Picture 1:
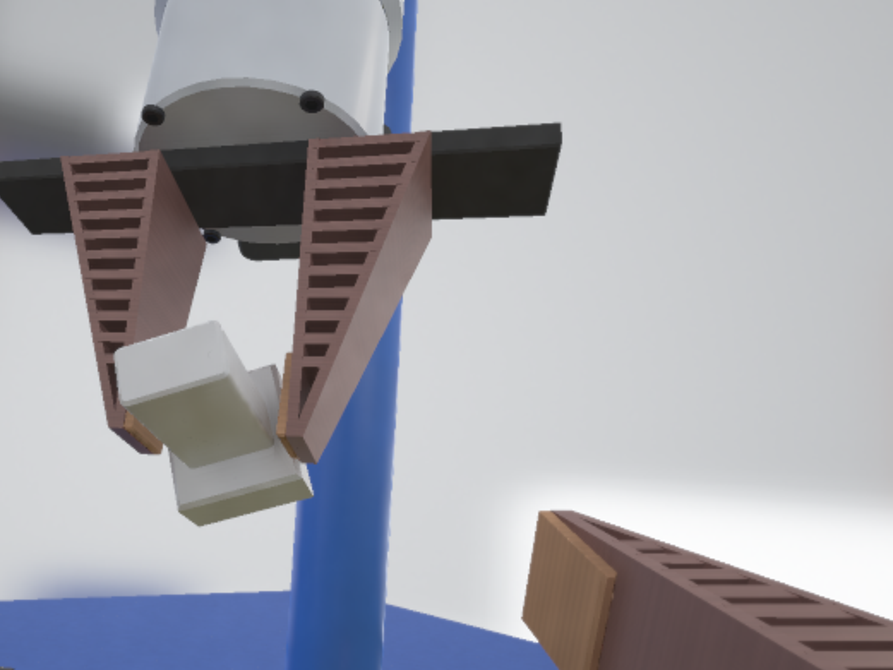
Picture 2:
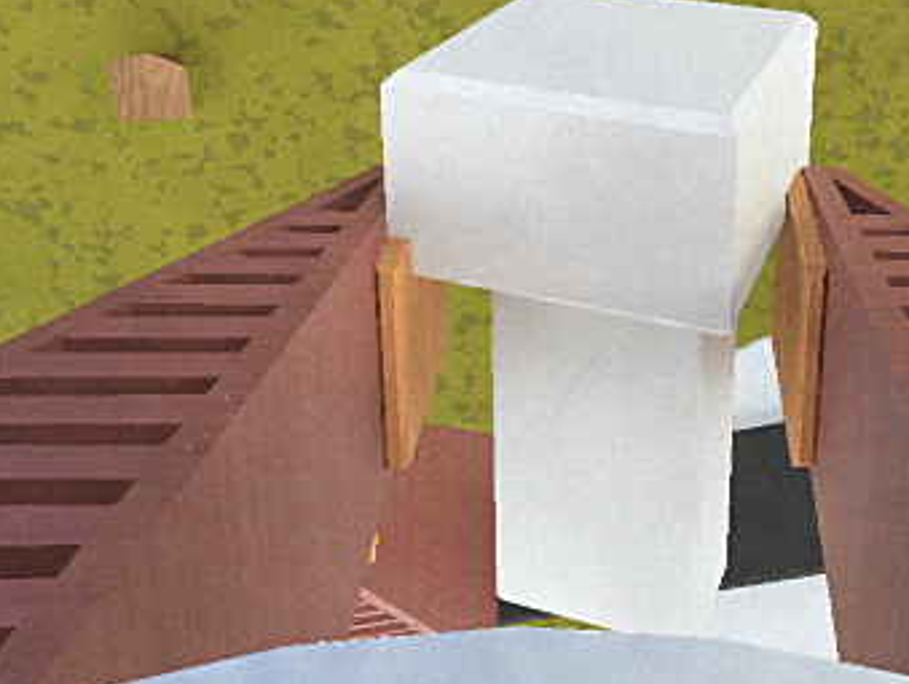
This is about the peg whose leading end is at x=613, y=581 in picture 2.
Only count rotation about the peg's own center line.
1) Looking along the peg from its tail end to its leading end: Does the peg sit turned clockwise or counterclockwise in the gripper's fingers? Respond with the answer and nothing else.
clockwise
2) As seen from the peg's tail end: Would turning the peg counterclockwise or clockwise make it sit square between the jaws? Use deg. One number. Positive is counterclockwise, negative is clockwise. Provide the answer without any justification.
+19.0
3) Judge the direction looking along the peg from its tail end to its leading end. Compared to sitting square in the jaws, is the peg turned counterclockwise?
no
